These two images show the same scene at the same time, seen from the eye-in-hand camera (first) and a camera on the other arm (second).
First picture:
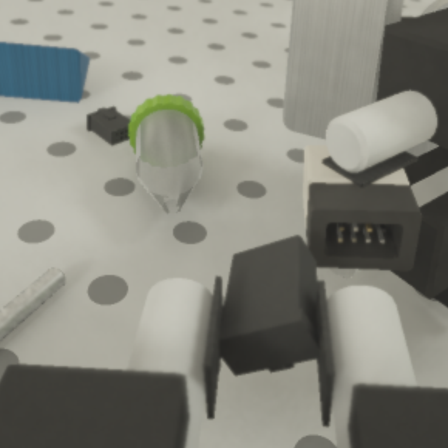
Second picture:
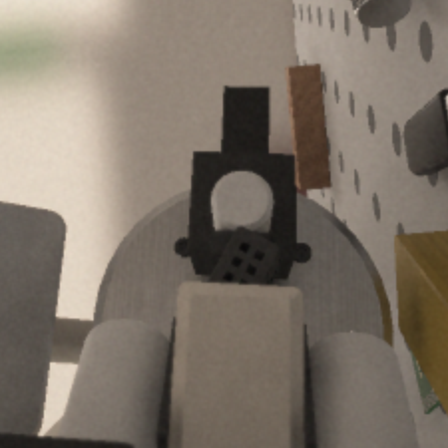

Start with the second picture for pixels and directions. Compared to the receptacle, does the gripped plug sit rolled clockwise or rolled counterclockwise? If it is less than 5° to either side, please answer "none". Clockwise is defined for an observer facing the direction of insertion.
counterclockwise

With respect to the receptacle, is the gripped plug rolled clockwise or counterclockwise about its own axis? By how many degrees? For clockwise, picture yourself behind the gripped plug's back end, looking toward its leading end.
counterclockwise, 27°

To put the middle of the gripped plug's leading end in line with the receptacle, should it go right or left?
left

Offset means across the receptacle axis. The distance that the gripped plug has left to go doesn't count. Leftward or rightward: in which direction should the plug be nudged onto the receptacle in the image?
Leftward

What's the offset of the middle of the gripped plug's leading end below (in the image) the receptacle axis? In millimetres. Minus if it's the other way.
-15.8

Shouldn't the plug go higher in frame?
No

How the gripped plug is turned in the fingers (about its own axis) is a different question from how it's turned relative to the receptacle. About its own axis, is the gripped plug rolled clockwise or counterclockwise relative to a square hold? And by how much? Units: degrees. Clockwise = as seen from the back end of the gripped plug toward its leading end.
counterclockwise, 27°

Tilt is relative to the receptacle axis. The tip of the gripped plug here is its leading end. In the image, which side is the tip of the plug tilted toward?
Left

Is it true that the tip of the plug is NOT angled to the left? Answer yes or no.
no

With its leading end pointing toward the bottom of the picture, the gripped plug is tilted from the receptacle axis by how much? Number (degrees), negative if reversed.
3

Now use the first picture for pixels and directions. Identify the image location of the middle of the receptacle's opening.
(363, 240)

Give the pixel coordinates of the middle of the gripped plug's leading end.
(274, 258)

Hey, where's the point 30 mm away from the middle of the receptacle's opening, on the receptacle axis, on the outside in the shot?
(397, 394)

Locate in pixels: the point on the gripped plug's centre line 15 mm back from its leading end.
(268, 330)

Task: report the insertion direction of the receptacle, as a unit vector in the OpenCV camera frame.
[0.09, -0.46, 0.88]

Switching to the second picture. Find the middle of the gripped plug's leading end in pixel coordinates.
(240, 273)

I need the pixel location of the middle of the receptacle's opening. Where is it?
(237, 385)

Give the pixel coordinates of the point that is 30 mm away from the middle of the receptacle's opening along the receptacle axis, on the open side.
(237, 391)

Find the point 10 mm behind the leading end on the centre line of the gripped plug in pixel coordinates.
(241, 281)

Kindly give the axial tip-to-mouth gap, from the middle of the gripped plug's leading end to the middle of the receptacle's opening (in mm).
5.6 mm

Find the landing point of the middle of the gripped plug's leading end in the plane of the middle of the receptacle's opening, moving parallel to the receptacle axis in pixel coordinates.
(240, 266)

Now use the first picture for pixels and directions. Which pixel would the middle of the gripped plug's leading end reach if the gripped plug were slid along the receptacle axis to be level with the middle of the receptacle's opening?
(274, 237)
